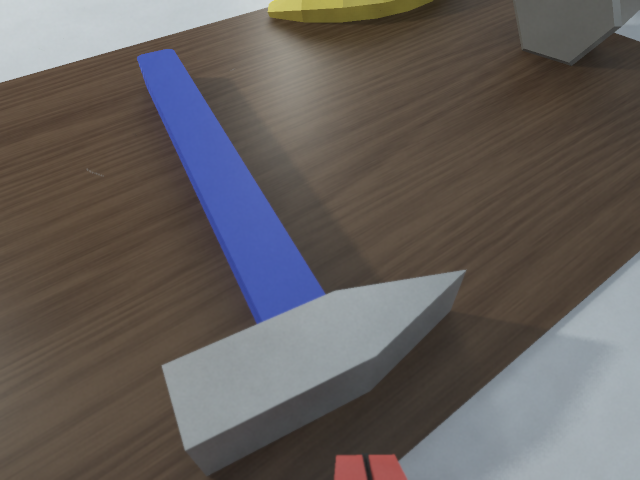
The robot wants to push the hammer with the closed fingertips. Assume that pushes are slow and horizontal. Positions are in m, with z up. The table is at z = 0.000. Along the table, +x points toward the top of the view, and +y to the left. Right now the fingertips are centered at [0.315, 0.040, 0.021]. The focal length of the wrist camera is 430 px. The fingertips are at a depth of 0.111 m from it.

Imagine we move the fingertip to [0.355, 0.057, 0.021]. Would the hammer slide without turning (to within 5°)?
Yes
